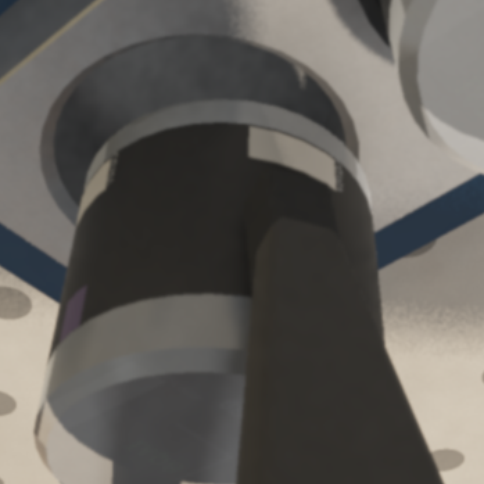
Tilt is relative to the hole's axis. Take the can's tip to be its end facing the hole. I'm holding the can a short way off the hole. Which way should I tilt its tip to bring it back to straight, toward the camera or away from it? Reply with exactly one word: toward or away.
away
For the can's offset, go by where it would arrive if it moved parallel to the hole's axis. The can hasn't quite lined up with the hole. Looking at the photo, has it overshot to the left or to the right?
It has overshot to the right.
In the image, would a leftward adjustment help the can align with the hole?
Yes
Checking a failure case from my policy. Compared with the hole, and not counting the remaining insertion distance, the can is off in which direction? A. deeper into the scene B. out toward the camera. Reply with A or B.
A
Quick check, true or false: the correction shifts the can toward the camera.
True
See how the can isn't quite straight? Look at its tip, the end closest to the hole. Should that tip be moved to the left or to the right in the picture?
Left
